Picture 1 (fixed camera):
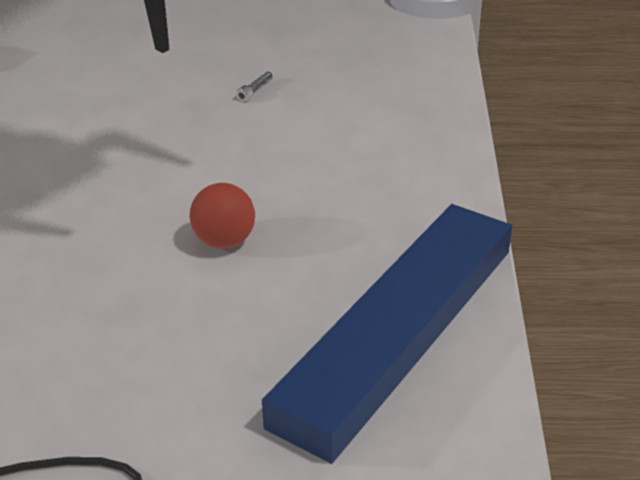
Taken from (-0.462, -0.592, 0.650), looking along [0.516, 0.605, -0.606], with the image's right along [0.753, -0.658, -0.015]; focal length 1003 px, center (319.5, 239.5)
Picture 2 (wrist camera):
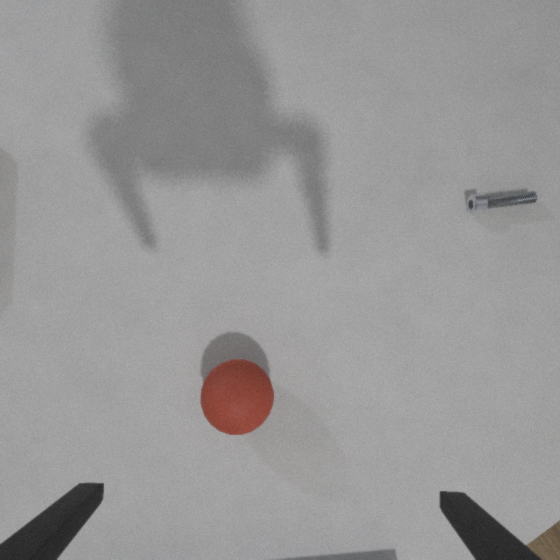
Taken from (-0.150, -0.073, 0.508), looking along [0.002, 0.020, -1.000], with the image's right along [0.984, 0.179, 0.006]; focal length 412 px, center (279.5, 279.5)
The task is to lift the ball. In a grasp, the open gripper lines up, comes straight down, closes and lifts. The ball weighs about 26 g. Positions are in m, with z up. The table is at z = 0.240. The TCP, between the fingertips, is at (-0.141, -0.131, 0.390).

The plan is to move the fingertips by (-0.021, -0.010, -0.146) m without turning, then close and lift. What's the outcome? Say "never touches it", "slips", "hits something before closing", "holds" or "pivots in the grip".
holds

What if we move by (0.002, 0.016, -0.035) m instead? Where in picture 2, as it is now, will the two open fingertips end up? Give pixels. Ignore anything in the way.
(158, 401) and (416, 407)

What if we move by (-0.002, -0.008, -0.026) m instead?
(125, 474) and (400, 481)
